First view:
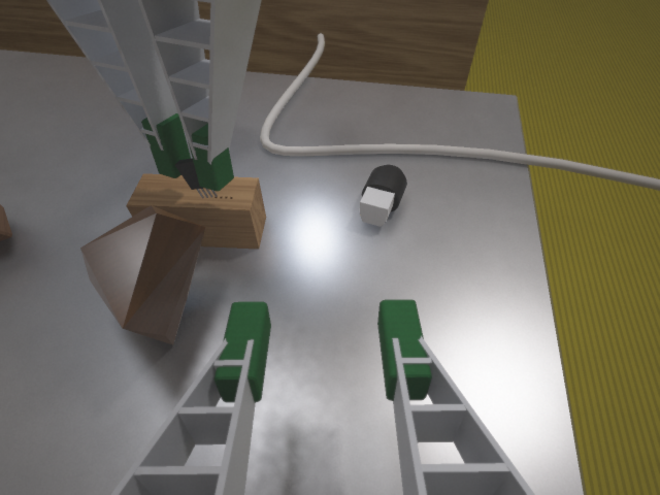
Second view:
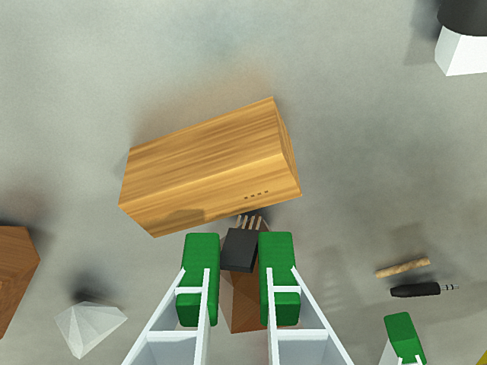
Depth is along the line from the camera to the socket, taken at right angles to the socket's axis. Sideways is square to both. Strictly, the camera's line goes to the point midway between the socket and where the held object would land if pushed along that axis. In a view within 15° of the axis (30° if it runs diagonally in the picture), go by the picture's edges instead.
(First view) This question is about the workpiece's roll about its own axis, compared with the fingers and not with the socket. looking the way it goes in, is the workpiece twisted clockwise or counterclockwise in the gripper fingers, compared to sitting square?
counterclockwise
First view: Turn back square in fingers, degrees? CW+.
+13°
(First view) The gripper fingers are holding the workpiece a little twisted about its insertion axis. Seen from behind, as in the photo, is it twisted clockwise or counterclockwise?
Counterclockwise
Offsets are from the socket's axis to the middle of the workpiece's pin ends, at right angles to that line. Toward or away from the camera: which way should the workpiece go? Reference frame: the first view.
Away from the camera
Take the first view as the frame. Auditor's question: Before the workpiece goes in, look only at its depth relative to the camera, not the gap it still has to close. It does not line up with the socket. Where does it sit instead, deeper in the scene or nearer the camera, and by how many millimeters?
Nearer the camera, 2 mm
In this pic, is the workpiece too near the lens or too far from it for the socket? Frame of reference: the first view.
Too near
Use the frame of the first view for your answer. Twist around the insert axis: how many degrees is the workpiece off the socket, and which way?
8°, clockwise
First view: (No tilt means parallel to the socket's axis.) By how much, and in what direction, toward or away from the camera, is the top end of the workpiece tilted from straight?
12° away from the camera
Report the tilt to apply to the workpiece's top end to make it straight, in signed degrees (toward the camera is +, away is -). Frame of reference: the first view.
+12°
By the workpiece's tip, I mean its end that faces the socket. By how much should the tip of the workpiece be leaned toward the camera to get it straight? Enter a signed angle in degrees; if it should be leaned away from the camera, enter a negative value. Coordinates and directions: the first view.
-12°
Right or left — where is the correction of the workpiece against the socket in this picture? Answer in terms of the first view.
Right
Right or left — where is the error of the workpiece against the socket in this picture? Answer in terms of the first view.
Left
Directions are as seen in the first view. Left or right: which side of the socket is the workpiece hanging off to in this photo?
left
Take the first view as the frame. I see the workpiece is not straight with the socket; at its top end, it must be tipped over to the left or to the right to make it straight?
It must be tipped to the right.
